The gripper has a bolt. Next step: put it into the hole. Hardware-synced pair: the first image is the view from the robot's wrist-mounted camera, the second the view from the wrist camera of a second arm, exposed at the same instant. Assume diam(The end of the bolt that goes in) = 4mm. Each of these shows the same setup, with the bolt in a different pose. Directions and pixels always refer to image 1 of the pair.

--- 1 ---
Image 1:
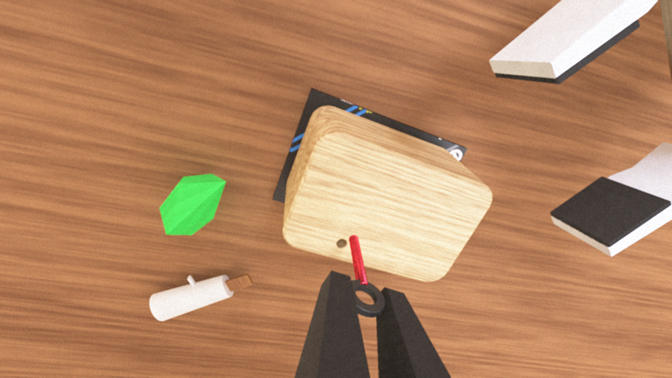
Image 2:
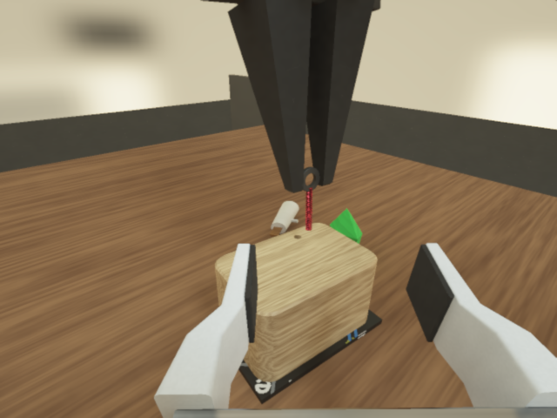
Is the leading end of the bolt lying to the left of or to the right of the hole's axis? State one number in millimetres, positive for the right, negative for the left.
5
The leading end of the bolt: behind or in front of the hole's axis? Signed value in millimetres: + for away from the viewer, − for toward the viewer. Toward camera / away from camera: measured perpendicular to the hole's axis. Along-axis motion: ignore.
-9
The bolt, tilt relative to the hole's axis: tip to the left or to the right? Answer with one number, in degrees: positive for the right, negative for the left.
2
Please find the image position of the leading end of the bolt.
(353, 238)
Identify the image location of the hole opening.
(341, 243)

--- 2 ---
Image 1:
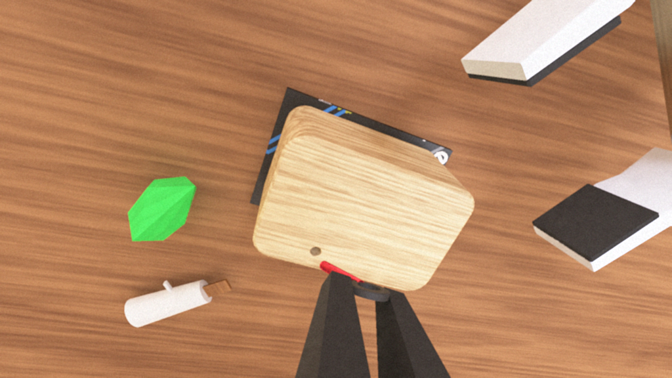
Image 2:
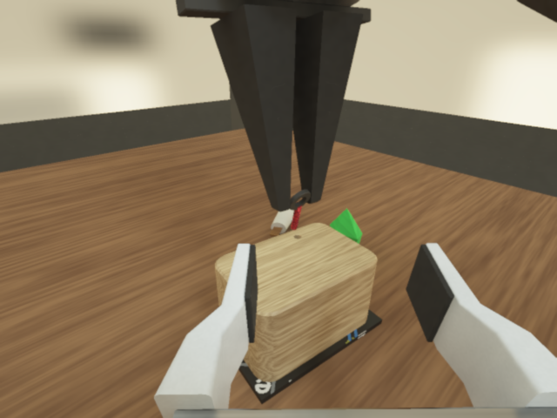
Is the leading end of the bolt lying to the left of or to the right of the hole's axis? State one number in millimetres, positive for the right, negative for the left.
3
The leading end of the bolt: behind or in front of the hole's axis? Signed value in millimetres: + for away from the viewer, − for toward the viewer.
1
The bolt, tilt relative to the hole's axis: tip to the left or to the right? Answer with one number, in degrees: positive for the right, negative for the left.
-26
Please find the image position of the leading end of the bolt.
(323, 265)
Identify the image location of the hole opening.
(315, 251)

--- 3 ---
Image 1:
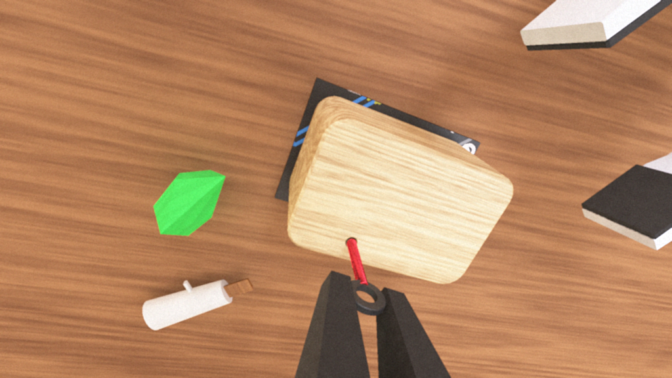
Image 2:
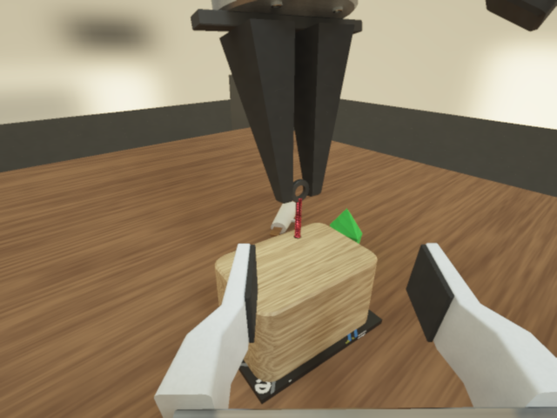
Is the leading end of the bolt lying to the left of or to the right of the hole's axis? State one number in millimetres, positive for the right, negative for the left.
0
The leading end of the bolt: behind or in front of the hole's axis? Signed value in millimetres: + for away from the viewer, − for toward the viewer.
0
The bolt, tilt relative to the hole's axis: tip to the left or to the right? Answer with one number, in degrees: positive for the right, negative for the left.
0
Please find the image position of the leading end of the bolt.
(351, 242)
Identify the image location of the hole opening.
(351, 242)

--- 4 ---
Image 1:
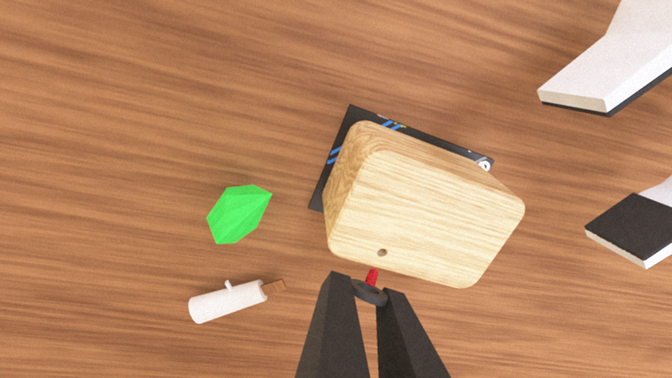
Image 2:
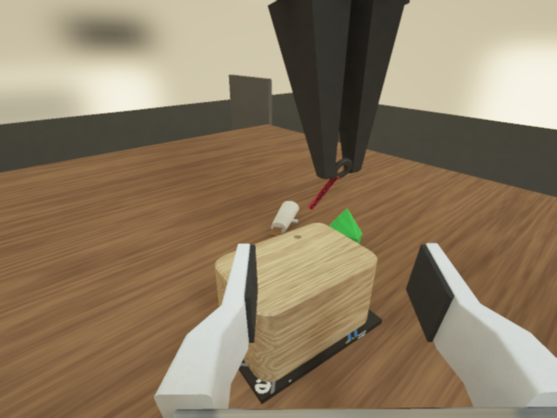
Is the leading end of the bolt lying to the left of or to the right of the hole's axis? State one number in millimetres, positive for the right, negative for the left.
-6
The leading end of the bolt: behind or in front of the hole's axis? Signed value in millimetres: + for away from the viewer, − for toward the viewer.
-6
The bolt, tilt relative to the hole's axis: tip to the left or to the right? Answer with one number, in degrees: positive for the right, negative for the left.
6
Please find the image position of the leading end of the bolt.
(373, 272)
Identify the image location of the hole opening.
(382, 253)
